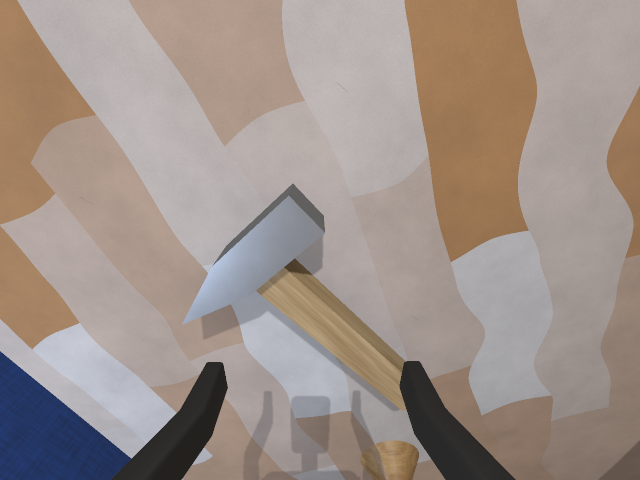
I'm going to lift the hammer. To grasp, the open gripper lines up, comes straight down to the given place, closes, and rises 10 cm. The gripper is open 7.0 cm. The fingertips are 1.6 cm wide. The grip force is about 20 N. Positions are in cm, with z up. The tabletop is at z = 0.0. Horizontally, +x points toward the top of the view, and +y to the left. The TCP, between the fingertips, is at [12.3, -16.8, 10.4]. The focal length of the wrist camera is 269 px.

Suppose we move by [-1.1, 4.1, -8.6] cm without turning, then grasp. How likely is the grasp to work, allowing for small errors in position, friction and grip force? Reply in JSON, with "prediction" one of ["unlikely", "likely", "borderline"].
{"prediction": "unlikely"}
